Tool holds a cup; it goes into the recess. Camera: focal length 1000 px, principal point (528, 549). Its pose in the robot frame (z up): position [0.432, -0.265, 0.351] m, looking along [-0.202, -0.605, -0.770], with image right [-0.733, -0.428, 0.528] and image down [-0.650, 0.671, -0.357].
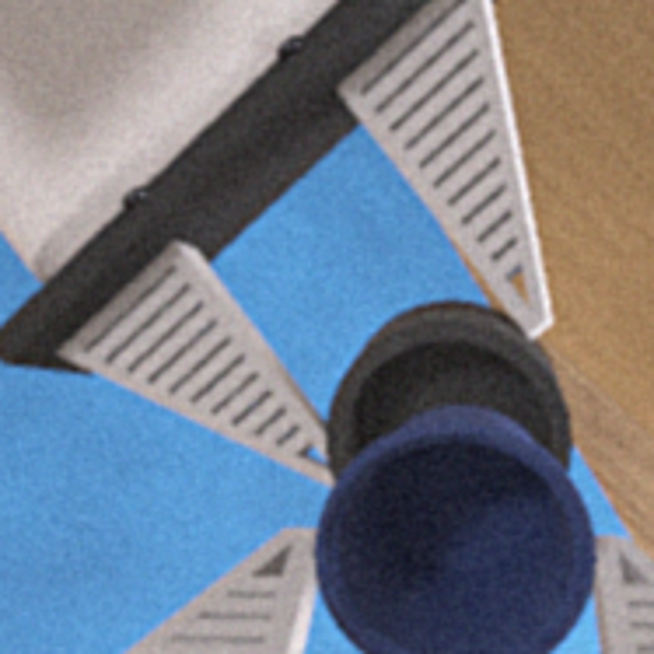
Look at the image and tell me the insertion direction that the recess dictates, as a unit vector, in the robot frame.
[0.07, -0.79, -0.61]
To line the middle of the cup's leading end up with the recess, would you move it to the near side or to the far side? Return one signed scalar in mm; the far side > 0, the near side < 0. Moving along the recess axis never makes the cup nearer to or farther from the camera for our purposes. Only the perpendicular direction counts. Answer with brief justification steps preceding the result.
Leading end at (461, 492), recess at (449, 445)
Gap along the axis ≈ 13.7 mm
Pushed straight in, it lands at (463, 465)
Its miss has a component of 18.4 px to the far side
Scale that way ≈ 6.43 px/mm
Offset = 18.4 / 6.43 = 2.9 mm
So: -2.9
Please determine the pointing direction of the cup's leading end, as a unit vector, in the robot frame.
[0.07, -0.79, -0.61]
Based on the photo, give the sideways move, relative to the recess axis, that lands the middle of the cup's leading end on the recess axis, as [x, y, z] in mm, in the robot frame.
[3.6, -0.4, 0.9]
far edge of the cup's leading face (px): (452, 574)
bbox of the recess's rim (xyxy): [345, 340, 553, 542]
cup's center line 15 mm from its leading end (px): (458, 529)
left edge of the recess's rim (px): (344, 433)
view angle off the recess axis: 15°
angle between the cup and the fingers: 15°
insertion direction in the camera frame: [-0.04, -0.36, 0.93]
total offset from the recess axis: 3.8 mm
